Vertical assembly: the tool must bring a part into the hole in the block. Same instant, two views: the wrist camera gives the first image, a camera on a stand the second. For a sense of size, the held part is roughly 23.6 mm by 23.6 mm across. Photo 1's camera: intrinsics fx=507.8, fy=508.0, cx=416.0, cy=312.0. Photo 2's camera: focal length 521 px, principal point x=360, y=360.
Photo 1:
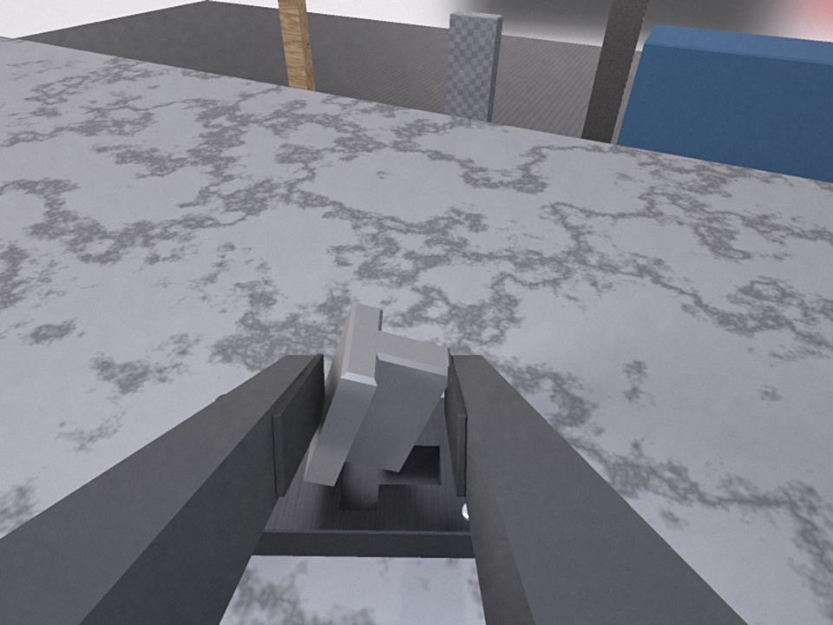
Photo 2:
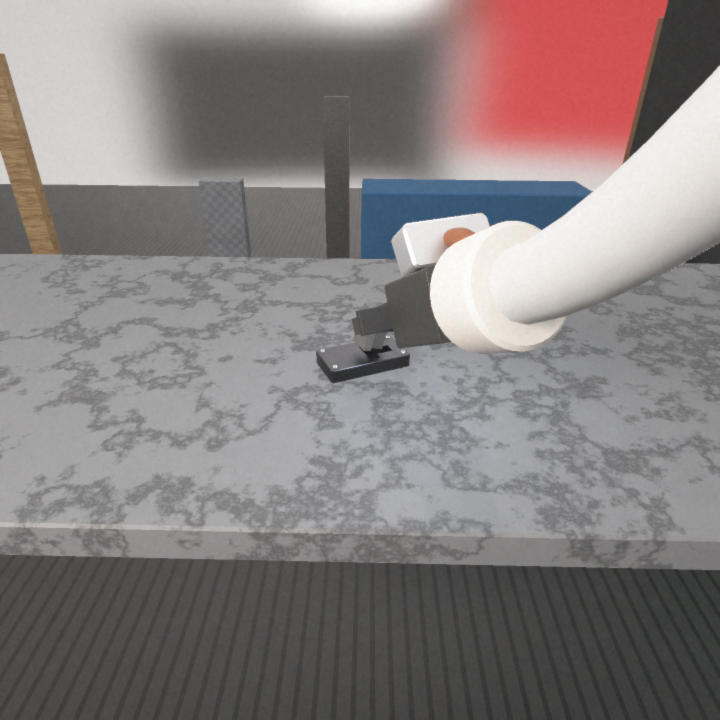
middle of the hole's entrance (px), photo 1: x=390, y=464
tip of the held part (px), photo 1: x=355, y=450
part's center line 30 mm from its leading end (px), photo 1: x=388, y=375
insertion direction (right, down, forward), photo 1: [-0.02, 0.77, 0.64]
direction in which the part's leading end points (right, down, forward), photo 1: [-0.33, 0.73, 0.60]
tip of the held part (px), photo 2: x=368, y=346
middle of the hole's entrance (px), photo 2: x=377, y=350
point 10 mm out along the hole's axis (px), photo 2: x=377, y=341
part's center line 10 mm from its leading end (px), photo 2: x=371, y=337
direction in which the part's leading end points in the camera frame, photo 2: [-0.29, 0.89, 0.36]
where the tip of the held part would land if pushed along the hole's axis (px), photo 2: x=368, y=352
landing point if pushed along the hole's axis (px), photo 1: x=356, y=464
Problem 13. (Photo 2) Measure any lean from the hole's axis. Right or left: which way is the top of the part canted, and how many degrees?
Right, 16 degrees
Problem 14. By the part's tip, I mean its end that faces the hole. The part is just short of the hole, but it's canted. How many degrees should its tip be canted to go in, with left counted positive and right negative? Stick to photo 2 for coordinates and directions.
-16°
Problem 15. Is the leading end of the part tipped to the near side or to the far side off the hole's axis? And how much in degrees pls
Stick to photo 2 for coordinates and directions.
near side, 9°
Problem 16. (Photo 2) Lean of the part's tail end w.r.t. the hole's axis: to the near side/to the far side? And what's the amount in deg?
far side, 9°
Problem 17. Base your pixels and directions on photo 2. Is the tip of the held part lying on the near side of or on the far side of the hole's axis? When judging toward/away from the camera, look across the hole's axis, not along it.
near side
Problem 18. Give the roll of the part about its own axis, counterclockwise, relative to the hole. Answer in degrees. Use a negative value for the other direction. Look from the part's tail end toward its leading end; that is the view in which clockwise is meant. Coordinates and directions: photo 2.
0
